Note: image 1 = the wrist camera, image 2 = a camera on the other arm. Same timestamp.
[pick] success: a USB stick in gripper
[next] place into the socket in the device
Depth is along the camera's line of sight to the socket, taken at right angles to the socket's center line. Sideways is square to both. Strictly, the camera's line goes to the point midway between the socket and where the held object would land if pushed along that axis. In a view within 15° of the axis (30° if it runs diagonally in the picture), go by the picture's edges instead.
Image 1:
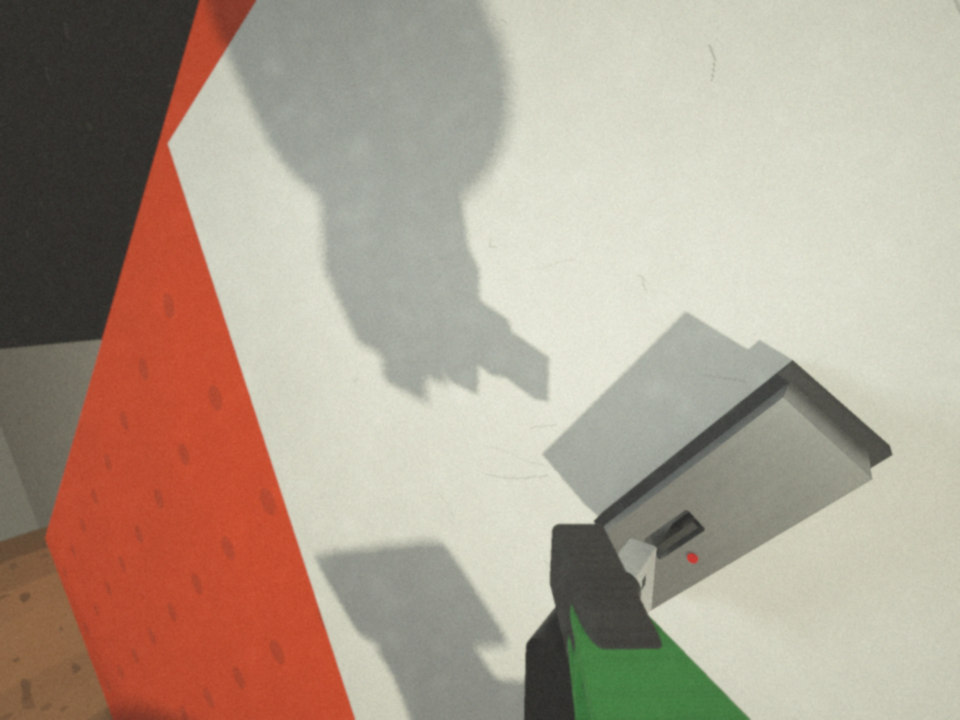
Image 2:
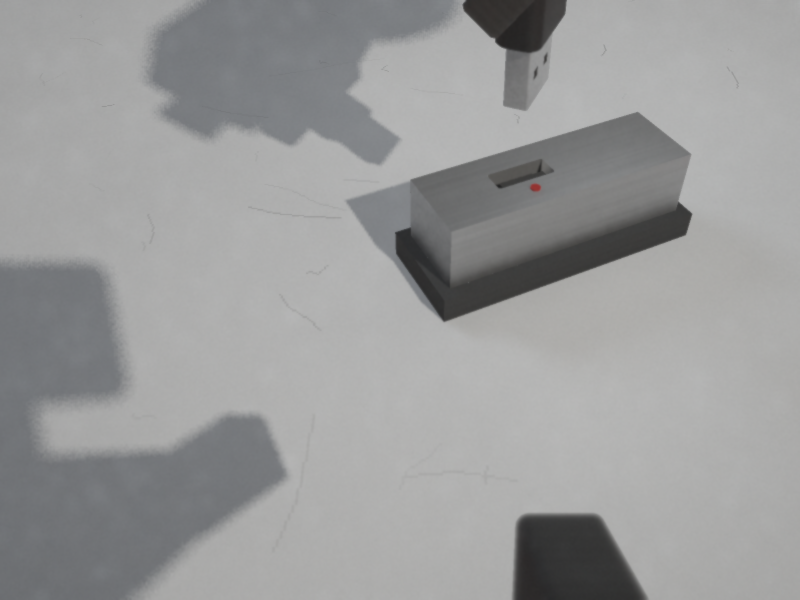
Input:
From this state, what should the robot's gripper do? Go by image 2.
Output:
Roll the USB stick 39.5 deg clockwise, as seen from its back end. Move the USB stick 0.6 mm to the right and 0.9 mm toward the viewer. Then push it straight in.

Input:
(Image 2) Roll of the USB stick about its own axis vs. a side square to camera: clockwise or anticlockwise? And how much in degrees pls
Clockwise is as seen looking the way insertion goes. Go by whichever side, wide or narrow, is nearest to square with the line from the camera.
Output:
17.0 deg clockwise

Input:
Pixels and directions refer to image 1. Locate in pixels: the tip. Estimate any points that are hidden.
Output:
(641,573)

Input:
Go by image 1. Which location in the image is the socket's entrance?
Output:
(672,535)

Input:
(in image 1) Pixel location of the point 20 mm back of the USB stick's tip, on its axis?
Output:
(590,646)

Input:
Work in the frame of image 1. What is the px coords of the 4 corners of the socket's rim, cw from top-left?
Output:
(642,540), (686,508), (706,529), (659,560)

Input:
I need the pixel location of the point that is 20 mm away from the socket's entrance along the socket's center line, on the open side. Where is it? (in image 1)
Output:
(639,588)

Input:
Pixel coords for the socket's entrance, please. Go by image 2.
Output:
(520,173)

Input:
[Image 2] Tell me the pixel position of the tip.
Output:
(526,92)

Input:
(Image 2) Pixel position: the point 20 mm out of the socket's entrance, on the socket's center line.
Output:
(530,80)

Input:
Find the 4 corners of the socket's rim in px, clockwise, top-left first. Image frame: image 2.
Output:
(486,175), (541,158), (555,171), (499,189)

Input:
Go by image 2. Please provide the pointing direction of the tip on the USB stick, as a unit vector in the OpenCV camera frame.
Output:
[0.04, 0.70, 0.71]

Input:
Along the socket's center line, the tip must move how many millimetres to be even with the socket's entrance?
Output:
17.0 mm

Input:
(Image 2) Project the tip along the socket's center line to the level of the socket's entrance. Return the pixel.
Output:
(518,170)

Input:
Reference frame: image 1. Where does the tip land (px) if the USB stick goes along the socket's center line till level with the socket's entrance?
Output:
(668,530)

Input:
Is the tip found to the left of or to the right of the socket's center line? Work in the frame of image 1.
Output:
Left
